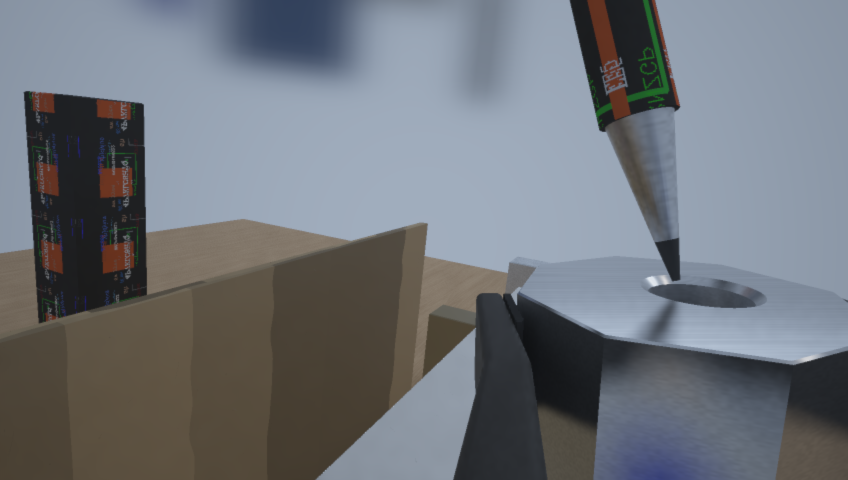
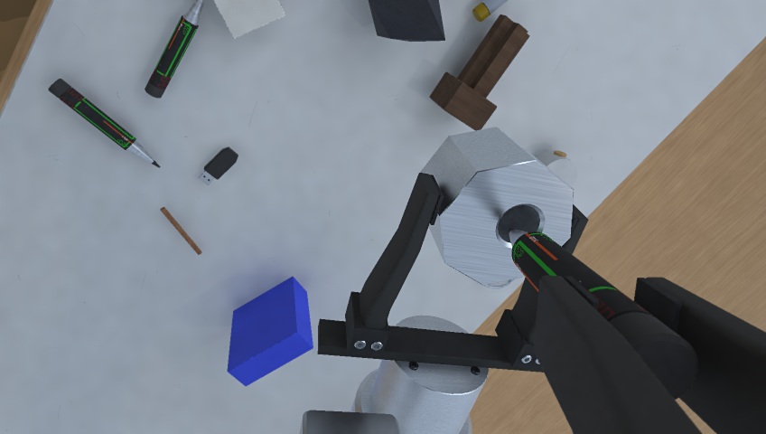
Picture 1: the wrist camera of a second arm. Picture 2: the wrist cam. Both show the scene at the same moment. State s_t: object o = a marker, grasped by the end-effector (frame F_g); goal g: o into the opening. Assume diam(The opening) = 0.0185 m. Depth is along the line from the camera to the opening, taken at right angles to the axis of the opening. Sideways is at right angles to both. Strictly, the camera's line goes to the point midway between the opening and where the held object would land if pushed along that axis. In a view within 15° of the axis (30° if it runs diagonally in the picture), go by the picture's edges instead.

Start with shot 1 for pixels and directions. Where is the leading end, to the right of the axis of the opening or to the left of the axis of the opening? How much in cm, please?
0.42 cm left
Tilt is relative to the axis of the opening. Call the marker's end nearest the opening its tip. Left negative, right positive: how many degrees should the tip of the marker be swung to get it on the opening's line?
-17°
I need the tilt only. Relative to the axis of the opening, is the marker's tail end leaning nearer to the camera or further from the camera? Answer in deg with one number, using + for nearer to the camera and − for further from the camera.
-6
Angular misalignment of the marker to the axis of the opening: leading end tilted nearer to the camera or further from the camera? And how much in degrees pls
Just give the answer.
6° nearer
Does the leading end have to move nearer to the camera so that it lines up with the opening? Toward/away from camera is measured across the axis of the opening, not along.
no
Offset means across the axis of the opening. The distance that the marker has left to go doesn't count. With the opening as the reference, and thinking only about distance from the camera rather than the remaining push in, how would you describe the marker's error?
Closer to the camera than the target
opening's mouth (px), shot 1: (700, 289)
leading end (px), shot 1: (676, 280)
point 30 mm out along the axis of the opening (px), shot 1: (718, 132)
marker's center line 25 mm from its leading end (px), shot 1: (646, 154)
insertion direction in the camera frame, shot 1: [0.00, 0.98, 0.20]
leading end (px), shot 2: (509, 229)
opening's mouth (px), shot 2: (520, 226)
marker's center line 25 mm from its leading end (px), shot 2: (527, 246)
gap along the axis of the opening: 0.22 cm
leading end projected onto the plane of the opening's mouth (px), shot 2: (507, 227)
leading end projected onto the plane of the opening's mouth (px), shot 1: (674, 291)
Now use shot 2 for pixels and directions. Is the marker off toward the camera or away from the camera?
toward the camera
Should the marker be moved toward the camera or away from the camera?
away from the camera
